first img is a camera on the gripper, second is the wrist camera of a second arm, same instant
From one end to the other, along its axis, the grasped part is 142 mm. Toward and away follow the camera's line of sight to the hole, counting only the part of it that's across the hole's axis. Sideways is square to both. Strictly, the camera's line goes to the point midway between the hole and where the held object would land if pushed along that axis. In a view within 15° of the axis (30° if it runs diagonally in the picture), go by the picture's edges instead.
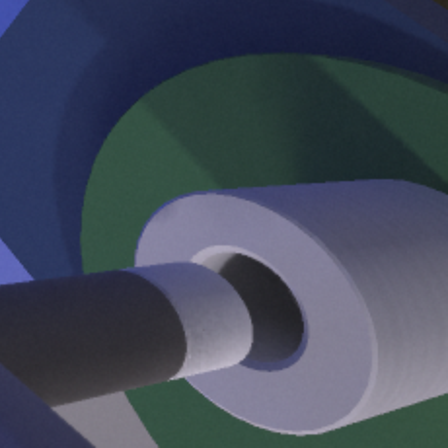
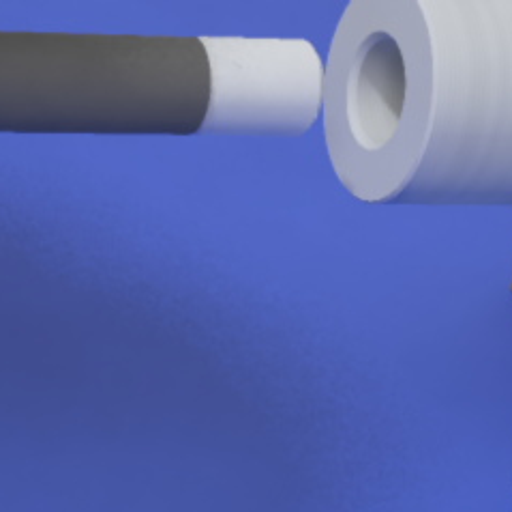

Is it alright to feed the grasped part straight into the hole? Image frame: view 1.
Yes. It's lined up and straight, so slide it straight in.
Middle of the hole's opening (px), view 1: (242, 306)
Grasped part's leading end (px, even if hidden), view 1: (204, 312)
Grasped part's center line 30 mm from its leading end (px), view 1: (43, 341)
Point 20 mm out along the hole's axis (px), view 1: (148, 323)
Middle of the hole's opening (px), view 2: (375, 90)
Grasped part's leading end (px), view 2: (305, 88)
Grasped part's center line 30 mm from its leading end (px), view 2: (55, 83)
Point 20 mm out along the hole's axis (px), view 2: (214, 86)
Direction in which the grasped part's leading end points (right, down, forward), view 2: [0.95, -0.06, 0.32]
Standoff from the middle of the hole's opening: 9 mm
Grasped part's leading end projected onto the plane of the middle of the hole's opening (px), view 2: (374, 90)
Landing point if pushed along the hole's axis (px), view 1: (243, 305)
